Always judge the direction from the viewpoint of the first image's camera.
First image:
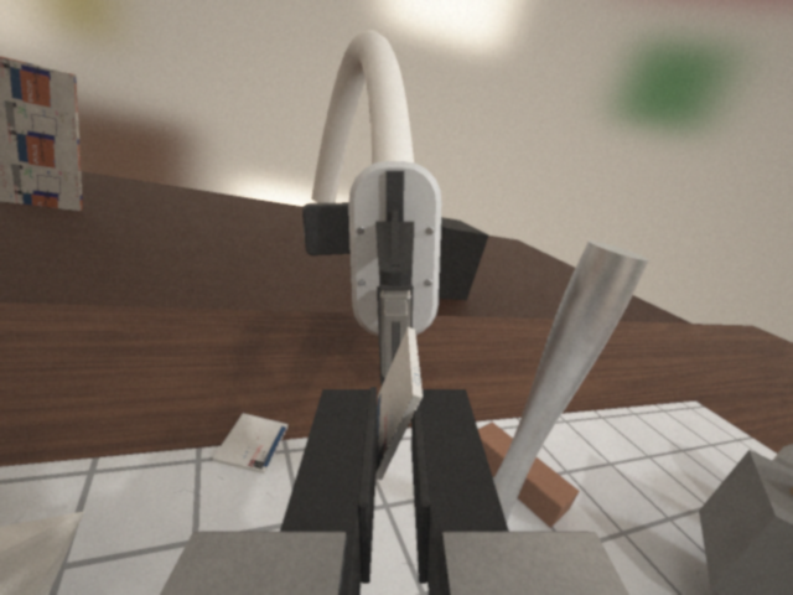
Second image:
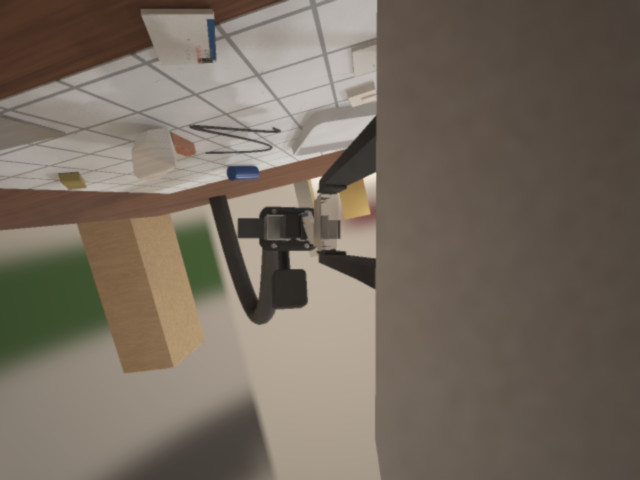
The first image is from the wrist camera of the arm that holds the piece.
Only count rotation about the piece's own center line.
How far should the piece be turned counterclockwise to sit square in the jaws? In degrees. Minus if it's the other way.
+21

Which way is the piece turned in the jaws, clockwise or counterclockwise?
clockwise

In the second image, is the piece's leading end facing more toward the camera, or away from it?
toward
